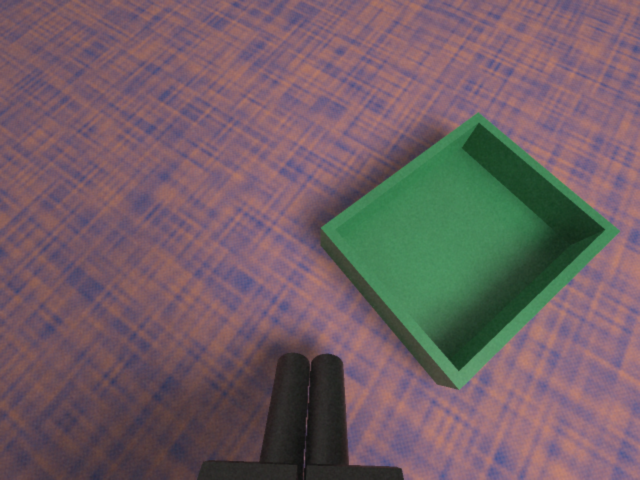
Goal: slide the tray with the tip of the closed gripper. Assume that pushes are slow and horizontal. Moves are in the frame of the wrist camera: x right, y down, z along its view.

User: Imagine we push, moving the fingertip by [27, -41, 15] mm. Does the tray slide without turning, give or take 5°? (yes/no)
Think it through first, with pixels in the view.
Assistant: The push goes from [310, 362] to [378, 248].
In the view, it goes mostly up.
The center of mass is at [455, 241]. Projected to the push's height, it's at [460, 238].
The push's line passes left of the center of mass.
Pushing up, left of the center of mass, turns it clockwise.
Answer: no
